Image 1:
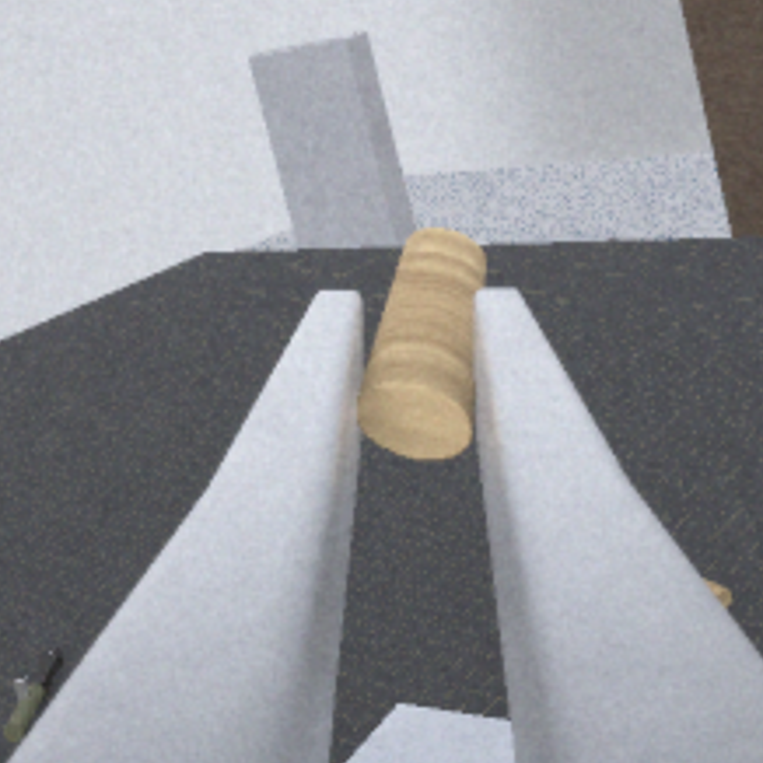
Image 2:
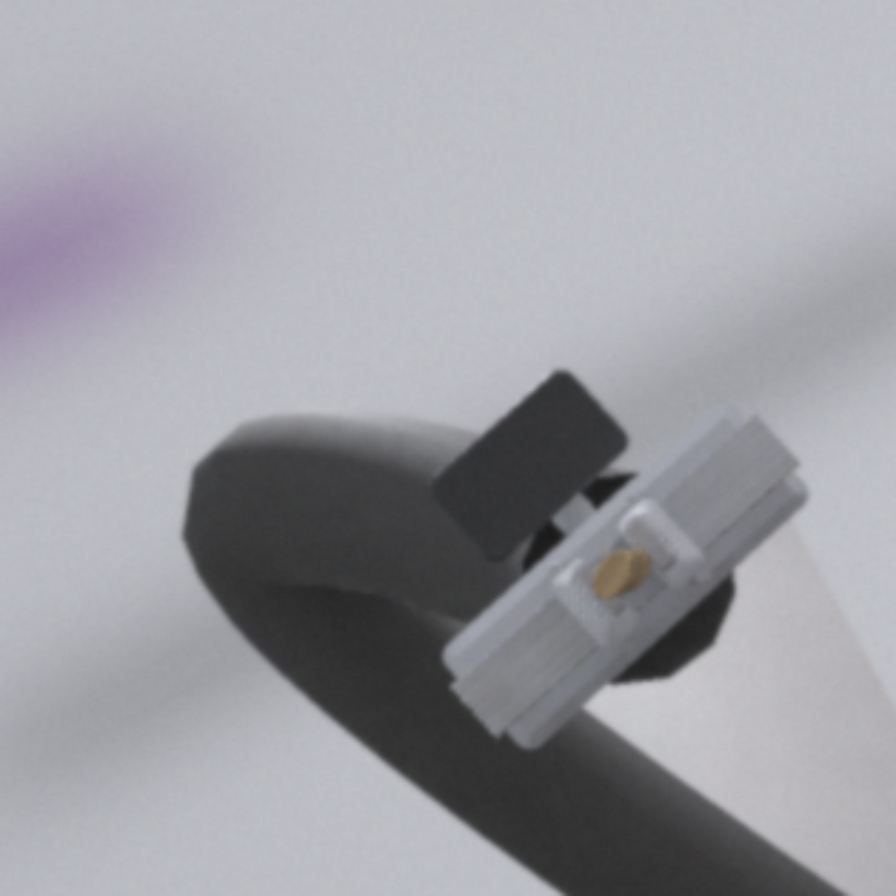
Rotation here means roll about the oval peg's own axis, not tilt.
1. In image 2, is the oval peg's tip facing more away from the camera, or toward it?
toward
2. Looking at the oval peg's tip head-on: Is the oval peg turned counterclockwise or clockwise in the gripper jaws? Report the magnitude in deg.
counterclockwise, 16 deg
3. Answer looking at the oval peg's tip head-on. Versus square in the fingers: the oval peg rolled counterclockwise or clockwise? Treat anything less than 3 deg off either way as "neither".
counterclockwise
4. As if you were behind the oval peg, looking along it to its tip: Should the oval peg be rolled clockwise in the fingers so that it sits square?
no
